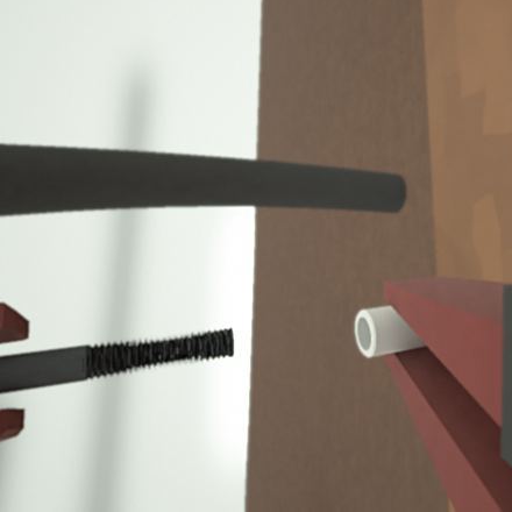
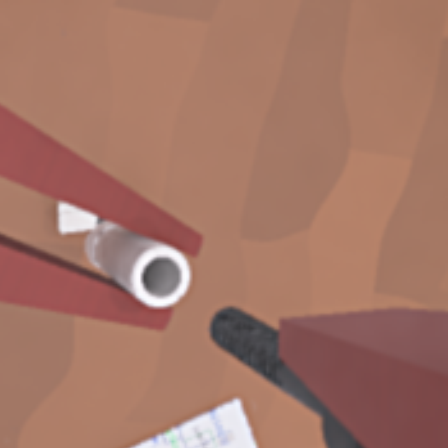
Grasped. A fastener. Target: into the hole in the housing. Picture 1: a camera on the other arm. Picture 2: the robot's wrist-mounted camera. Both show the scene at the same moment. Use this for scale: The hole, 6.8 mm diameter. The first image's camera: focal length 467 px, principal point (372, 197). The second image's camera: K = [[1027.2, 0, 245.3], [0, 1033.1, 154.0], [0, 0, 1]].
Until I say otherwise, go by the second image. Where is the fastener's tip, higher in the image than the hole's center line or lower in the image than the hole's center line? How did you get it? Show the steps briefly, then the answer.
Tip at (228, 327), hole at (161, 277)
Gap along the axis ≈ 25.7 mm
Pushed straight in, it lands at (175, 293)
Its miss has a component of 16.6 px down in the image
Scale that way ≈ 6.25 px/mm
Offset = 16.6 / 6.25 = 2.7 mm
Answer: Lower
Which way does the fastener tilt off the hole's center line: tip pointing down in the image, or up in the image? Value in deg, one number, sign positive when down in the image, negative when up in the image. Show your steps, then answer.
Tip at (228, 327)
10 mm back along its center line: (257, 345)
If it were straight, that would be at (254, 343)
The difference has a component of 1.5 px down in the image
At about 7.79 px/mm, that's 1.5 / 7.79 = 0.2 mm
Its tail end leans asin(0.2 / 10) = 1° that way, so its tip points up in the image
Answer: -1
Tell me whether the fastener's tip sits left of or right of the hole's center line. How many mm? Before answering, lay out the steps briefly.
Tip at (228, 327), hole at (161, 277)
Gap along the axis ≈ 25.7 mm
Pushed straight in, it lands at (175, 293)
Its miss has a component of 13.3 px right
Scale that way ≈ 6.05 px/mm
Offset = 13.3 / 6.05 = 2.2 mm
Answer: 2.2 mm right
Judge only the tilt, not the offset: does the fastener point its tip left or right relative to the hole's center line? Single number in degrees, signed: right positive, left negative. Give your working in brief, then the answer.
Tip at (228, 327)
10 mm back along its center line: (257, 345)
If it were straight, that would be at (254, 343)
The difference has a component of 2.6 px right
At about 7.36 px/mm, that's 2.6 / 7.36 = 0.4 mm
Its tail end leans asin(0.4 / 10) = 2° that way, so its tip points left
Answer: -2
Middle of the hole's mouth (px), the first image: (363, 333)
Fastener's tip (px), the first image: (233, 341)
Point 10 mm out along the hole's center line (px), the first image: (318, 341)
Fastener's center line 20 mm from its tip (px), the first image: (111, 359)
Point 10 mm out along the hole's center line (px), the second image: (179, 288)
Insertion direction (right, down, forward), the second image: [-0.35, -0.05, 0.94]
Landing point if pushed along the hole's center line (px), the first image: (357, 322)
